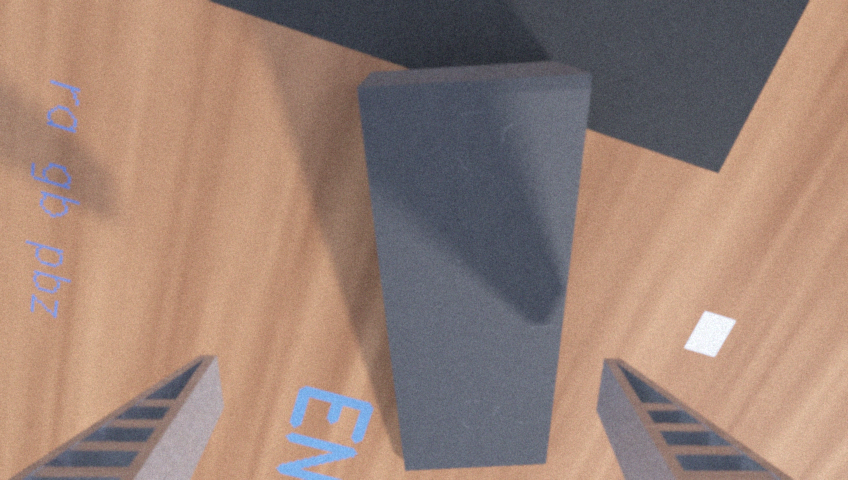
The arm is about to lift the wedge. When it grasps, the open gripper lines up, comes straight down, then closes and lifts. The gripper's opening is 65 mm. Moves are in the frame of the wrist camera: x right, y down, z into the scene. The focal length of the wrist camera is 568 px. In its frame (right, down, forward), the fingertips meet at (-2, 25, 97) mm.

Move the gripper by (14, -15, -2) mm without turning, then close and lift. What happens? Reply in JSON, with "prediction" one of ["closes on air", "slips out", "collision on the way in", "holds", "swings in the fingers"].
{"prediction": "closes on air"}

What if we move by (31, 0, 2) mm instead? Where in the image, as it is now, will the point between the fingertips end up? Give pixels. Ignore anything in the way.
(591, 380)

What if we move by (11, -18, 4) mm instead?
(471, 273)
